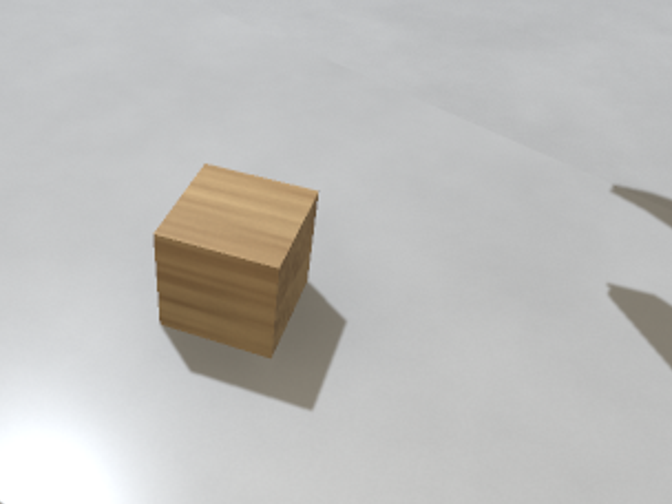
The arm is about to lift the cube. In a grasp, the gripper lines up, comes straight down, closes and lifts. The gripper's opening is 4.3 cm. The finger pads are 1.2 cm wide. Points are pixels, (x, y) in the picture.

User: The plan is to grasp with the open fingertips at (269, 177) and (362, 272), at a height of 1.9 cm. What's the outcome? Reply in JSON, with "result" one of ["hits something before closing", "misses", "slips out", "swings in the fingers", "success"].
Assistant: {"result": "slips out"}
